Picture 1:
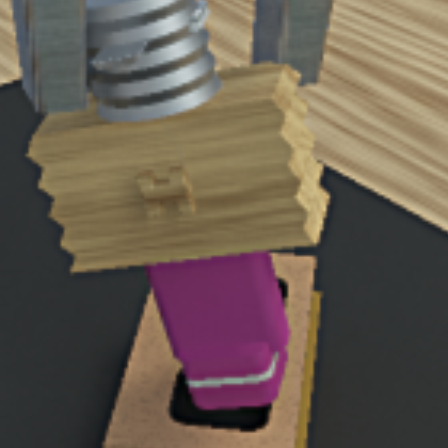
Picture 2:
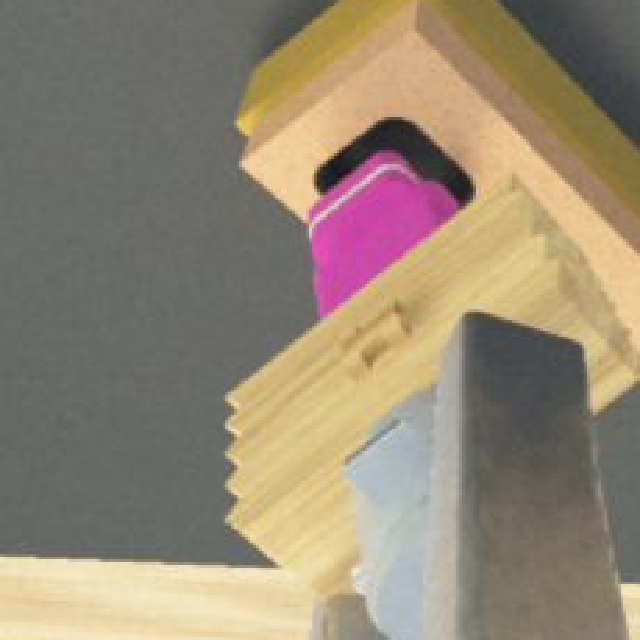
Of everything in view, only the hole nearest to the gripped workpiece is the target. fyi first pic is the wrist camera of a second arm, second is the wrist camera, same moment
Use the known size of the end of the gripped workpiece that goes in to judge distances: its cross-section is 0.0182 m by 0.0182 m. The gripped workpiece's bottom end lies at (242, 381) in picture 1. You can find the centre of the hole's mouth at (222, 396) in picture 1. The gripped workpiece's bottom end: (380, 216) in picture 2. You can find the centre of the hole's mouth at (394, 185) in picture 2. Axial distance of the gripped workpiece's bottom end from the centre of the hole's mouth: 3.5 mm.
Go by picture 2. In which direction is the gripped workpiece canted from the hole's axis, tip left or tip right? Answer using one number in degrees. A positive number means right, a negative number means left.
-10
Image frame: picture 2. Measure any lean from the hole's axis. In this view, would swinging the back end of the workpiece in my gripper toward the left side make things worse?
No
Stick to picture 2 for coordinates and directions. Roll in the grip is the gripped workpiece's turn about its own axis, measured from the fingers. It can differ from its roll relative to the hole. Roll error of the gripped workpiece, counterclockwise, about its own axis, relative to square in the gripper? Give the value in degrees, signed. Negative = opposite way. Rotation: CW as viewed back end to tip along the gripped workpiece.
-33
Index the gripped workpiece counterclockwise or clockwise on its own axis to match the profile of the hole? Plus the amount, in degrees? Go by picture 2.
counterclockwise, 4 deg
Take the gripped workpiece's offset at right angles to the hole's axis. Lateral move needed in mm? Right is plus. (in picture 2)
1.5 mm
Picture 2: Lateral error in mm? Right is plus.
-1.5 mm
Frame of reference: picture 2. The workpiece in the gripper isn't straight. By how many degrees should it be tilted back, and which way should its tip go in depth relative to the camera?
12°, tip toward the camera
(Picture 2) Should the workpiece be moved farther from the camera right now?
No
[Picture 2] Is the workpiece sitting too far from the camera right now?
Yes
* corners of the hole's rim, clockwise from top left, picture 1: (183, 363), (272, 373), (264, 431), (169, 420)
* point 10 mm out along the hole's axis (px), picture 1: (224, 358)
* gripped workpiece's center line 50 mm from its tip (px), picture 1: (180, 170)
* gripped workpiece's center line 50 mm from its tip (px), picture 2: (425, 384)
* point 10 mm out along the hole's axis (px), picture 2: (388, 222)
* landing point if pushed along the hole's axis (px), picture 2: (382, 203)
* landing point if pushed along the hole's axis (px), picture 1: (241, 394)
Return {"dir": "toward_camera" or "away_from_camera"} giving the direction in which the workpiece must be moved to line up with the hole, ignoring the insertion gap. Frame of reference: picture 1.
{"dir": "toward_camera"}
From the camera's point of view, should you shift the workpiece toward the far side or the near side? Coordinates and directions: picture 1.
The near side
